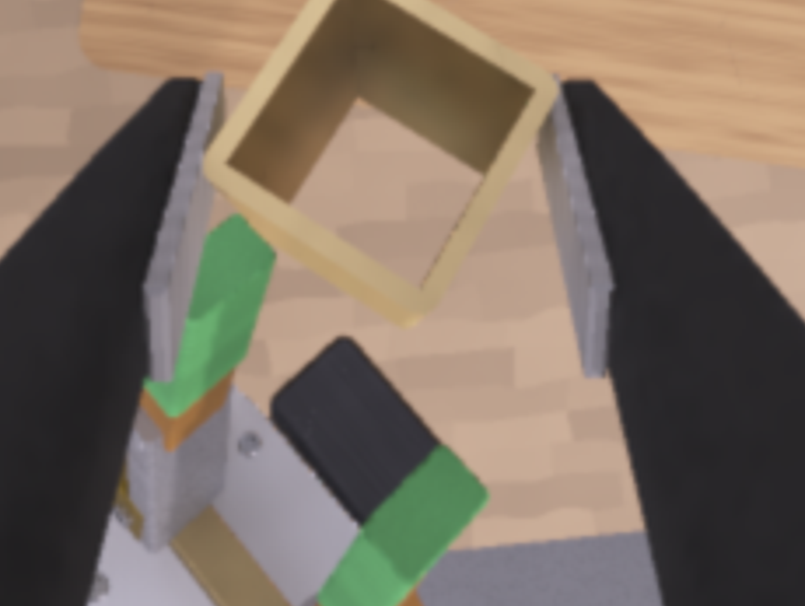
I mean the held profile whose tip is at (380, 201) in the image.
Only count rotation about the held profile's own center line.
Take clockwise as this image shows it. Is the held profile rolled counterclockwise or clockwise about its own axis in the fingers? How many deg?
clockwise, 32 deg

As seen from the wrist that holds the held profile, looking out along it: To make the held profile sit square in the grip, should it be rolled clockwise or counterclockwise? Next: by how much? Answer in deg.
counterclockwise, 32 deg

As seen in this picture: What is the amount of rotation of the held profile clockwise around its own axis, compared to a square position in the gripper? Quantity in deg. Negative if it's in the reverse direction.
32
